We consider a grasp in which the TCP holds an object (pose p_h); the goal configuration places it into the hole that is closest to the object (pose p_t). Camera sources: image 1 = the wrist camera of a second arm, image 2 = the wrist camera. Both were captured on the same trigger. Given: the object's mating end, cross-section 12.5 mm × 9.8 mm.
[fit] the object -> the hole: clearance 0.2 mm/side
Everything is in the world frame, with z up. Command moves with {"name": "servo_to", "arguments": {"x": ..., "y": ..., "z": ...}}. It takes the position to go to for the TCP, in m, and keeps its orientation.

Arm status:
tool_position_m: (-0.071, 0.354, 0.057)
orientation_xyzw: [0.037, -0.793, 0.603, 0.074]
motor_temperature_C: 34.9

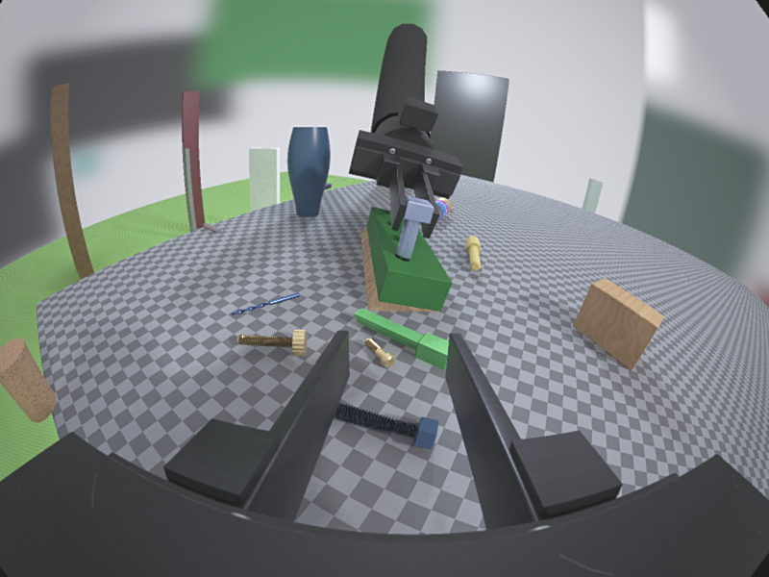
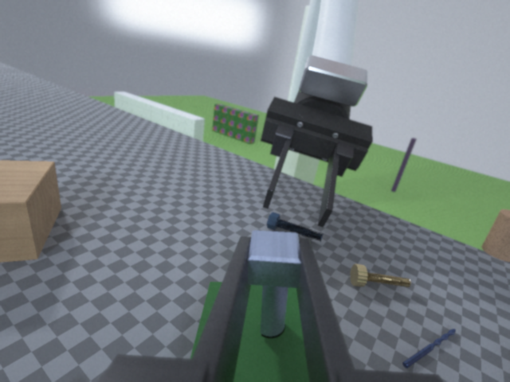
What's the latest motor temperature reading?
34.9 C
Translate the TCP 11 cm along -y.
{"name": "servo_to", "arguments": {"x": -0.071, "y": 0.244, "z": 0.057}}
